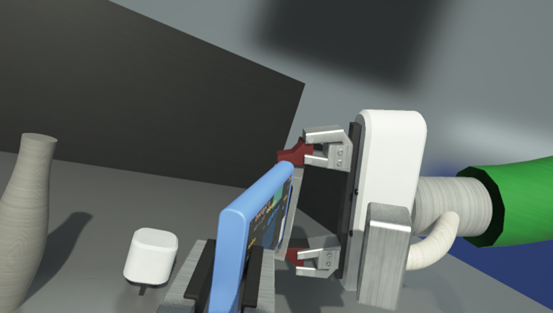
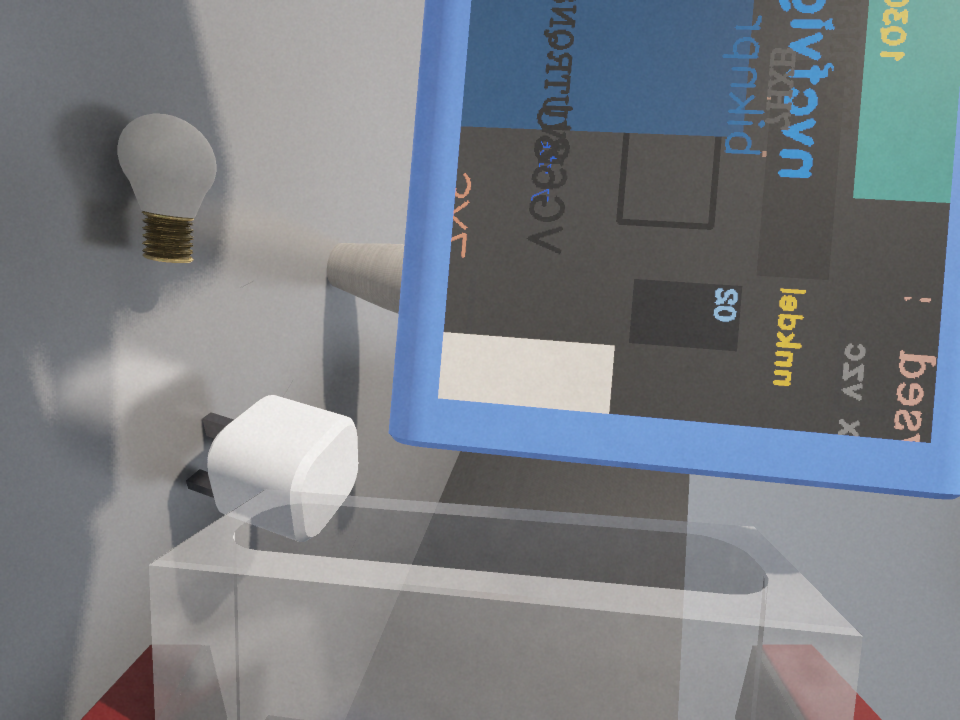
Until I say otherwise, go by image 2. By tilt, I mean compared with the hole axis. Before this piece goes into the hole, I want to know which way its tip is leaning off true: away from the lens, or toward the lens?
Toward the lens

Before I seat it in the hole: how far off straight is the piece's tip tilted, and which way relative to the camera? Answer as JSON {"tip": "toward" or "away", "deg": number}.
{"tip": "toward", "deg": 6}

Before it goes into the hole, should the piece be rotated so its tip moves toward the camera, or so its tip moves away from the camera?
It should be rotated so its tip moves away from the camera.

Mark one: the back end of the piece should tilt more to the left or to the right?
left

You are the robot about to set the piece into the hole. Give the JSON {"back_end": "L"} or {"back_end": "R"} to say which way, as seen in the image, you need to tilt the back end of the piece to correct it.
{"back_end": "L"}

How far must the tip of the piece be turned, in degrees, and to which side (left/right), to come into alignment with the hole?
2 degrees, right

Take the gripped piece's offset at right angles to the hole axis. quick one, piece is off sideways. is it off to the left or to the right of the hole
to the right

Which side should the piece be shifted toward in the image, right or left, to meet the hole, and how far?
Left, 17 mm

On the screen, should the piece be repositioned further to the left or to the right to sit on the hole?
It should be repositioned further to the left.
